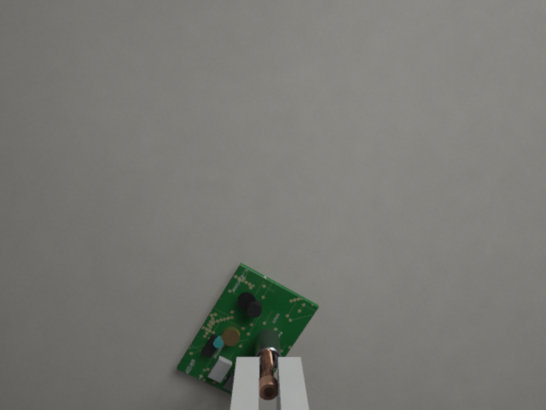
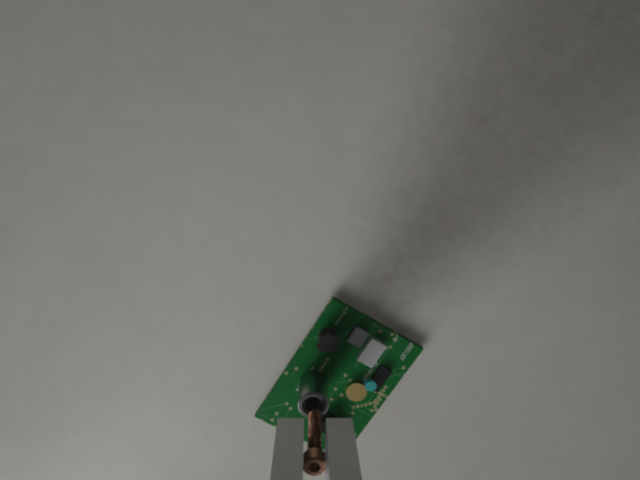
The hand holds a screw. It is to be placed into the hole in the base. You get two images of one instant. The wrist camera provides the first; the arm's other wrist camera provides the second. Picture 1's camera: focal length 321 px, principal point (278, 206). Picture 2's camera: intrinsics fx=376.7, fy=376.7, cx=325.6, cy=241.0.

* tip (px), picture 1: (266, 353)
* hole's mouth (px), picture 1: (268, 359)
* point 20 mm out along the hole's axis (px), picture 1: (269, 404)
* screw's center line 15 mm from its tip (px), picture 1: (268, 383)
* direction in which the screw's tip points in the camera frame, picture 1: [-0.07, -0.17, 0.98]
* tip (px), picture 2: (315, 414)
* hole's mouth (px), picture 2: (313, 406)
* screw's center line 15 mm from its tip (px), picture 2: (314, 455)
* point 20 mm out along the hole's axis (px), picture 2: (313, 459)
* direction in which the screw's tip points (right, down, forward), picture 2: [-0.01, -0.29, 0.96]
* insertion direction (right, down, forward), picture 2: [-0.03, -0.26, 0.97]
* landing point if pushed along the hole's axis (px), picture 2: (315, 413)
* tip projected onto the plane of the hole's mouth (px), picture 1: (266, 353)
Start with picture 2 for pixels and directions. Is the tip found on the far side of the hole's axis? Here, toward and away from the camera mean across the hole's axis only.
yes
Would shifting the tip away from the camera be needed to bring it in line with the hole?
no
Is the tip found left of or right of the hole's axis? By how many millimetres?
right, 0.6 mm
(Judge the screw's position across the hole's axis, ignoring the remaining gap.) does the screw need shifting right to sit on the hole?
no
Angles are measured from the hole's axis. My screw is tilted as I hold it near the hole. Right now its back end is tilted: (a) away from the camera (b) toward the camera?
a
